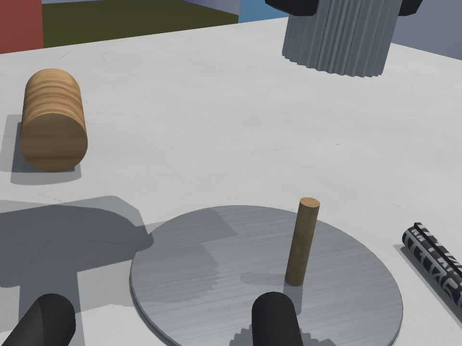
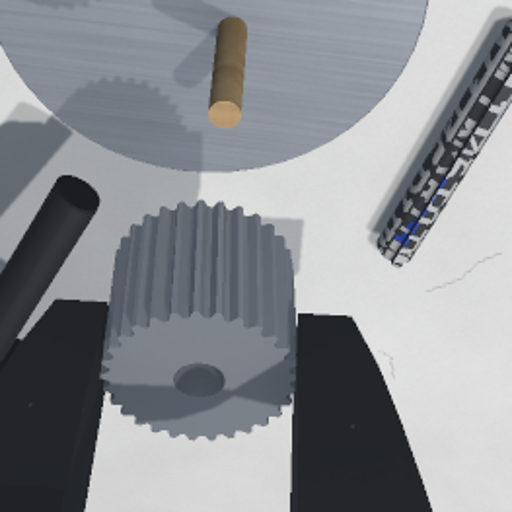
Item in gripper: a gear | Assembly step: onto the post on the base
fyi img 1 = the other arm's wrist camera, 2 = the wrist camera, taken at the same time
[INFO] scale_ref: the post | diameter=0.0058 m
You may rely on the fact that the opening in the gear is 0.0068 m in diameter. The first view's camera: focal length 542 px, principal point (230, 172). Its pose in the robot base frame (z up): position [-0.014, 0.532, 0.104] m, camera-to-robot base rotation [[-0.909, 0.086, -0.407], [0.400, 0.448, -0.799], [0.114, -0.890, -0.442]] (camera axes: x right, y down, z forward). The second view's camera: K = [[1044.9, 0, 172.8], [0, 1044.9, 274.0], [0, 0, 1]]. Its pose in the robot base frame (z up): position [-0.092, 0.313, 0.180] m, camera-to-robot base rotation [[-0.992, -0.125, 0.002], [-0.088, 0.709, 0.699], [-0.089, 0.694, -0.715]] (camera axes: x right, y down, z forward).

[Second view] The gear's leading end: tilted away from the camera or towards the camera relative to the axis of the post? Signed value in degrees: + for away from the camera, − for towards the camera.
0
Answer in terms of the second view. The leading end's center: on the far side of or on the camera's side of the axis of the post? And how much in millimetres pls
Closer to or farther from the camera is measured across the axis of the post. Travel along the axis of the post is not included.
2 mm to the camera's side
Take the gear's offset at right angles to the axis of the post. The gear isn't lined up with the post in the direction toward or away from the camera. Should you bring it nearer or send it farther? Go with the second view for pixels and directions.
Farther
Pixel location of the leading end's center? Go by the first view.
(331, 62)
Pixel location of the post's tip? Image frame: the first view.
(310, 202)
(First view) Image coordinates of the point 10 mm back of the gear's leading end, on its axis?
(340, 22)
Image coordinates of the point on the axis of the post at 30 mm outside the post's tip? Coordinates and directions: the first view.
(330, 103)
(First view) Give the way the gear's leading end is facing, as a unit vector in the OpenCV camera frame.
[-0.15, 0.89, 0.42]
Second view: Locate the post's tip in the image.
(224, 114)
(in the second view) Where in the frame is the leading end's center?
(203, 268)
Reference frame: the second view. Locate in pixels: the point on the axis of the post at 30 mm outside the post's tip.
(214, 228)
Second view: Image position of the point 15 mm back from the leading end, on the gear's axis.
(200, 345)
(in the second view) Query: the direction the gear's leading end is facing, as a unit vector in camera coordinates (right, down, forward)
[0.05, -0.69, 0.72]
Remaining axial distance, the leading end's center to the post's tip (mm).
41 mm
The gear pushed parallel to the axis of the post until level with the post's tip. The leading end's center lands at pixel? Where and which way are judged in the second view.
(219, 106)
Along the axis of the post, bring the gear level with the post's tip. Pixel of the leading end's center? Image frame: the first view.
(304, 199)
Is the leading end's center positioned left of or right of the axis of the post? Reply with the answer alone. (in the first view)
left
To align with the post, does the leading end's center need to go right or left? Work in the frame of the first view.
right
